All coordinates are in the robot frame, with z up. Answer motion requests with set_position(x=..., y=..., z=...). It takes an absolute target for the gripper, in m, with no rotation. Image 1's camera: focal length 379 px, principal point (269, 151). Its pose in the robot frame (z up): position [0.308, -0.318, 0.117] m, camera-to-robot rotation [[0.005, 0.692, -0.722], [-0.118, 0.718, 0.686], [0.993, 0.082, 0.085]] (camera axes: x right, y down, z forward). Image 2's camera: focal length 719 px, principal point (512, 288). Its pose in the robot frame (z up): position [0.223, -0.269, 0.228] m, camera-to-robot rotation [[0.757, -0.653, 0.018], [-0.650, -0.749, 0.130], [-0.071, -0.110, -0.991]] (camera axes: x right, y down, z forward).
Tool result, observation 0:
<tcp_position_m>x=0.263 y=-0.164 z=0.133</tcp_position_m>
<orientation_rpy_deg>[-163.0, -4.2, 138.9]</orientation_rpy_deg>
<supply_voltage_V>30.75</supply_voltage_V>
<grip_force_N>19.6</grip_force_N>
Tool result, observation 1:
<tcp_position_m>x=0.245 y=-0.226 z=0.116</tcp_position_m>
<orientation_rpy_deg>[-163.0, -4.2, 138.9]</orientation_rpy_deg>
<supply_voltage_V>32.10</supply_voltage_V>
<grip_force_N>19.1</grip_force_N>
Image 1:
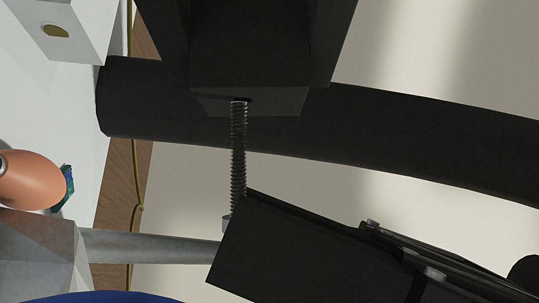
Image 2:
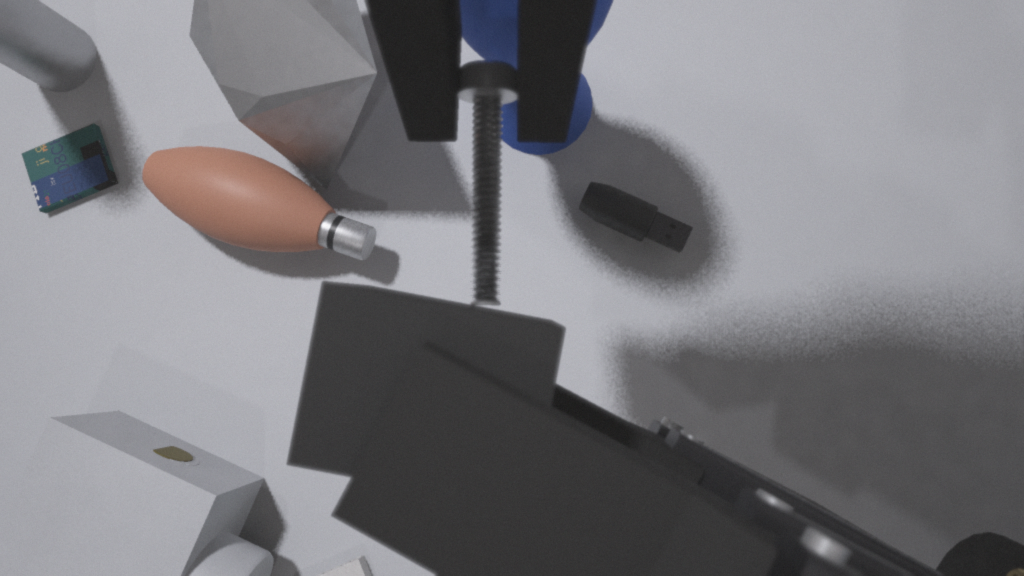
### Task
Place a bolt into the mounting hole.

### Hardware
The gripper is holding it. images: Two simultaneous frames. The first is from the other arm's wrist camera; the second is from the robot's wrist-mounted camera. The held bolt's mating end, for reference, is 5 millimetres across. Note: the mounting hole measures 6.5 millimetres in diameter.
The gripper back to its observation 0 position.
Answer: set_position(x=0.263, y=-0.164, z=0.133)
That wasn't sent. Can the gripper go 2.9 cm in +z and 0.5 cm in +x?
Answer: set_position(x=0.250, y=-0.226, z=0.145)
